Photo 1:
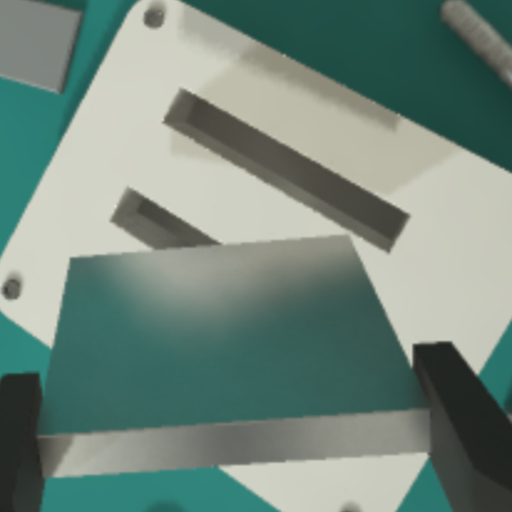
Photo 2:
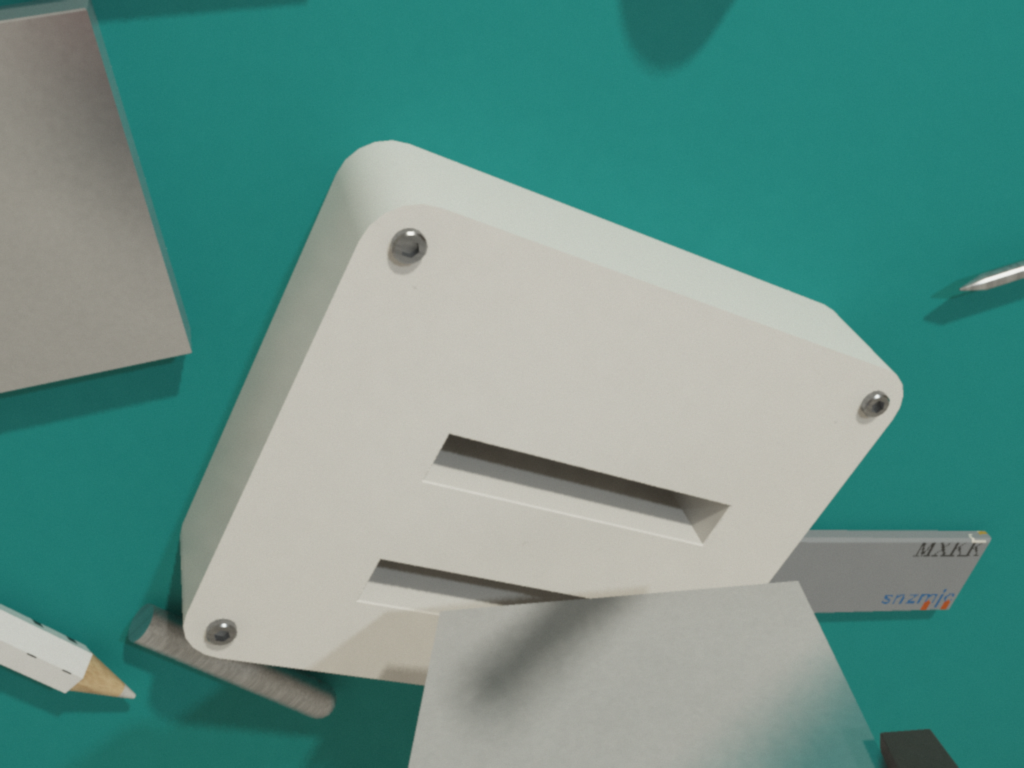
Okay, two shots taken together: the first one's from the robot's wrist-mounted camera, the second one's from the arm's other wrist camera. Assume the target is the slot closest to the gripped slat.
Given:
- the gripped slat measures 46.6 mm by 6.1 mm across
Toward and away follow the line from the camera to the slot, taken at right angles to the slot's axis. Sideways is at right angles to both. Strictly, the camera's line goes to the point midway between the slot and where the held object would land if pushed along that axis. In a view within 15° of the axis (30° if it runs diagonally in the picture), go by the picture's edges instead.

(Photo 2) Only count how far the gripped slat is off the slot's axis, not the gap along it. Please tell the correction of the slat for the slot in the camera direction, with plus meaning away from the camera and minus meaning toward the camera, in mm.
-3.6 mm
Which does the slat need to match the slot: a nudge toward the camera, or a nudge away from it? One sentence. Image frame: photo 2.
It needs a nudge toward the camera.
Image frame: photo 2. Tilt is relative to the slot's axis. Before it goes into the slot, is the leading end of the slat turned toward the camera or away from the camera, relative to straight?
away
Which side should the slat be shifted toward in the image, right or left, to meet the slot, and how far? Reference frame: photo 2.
Right, 3.3 mm
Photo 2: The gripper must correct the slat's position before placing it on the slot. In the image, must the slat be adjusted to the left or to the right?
To the right
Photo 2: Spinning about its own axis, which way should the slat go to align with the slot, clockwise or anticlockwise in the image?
It should go clockwise.
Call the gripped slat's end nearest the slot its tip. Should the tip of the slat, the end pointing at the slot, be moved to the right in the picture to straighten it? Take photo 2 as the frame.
No
